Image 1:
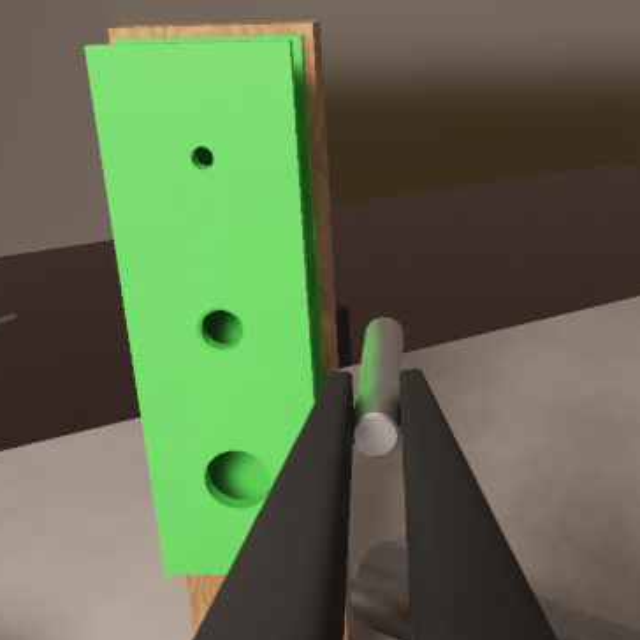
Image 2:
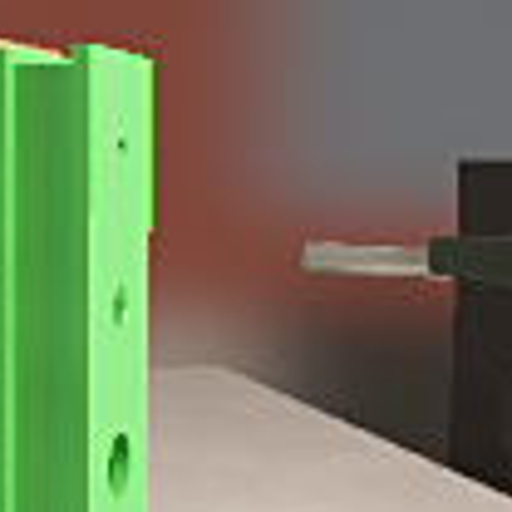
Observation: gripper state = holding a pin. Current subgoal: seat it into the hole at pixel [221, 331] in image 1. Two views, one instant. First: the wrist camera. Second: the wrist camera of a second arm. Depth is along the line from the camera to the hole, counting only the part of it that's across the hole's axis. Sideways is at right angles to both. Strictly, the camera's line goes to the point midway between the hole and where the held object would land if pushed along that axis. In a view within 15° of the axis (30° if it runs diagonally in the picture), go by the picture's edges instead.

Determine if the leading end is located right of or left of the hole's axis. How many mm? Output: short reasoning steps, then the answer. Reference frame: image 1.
Leading end at [384, 334], hole at [221, 331]
Gap along the axis ≈ 32.2 mm
Pushed straight in, it lands at [389, 279]
Its miss has a component of 142.0 px right
Scale that way ≈ 5.02 px/mm
Offset = 142.0 / 5.02 = 28.3 mm
So: Right, 28.3 mm
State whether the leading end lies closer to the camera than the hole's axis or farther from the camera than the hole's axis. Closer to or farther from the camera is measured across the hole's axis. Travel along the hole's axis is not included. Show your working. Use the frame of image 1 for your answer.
Image 1: leading end at [384, 334], hole at [221, 331]
Image 2: leading end at [305, 257], hole at [121, 307]
Let g be the gap along the axis, d the offset away from image 1's camera, and s the offset to the right in image 1
s ≈ 28.3 mm
In image 1 it looks -12.8 mm out along the axis: 0.39 g + 0.91 d - 0.17 s = -12.8
In image 2 it looks 41.6 mm out along the axis: 0.94 g - 0.1 d + 0.32 s = 41.6
Solving: g = 32.2 mm, d = -22.6 mm
So: Closer
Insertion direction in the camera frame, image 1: [0.02, -0.42, 0.91]
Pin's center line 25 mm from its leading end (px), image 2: [413, 262]
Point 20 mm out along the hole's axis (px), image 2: [211, 311]
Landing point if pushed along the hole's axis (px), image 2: [171, 252]
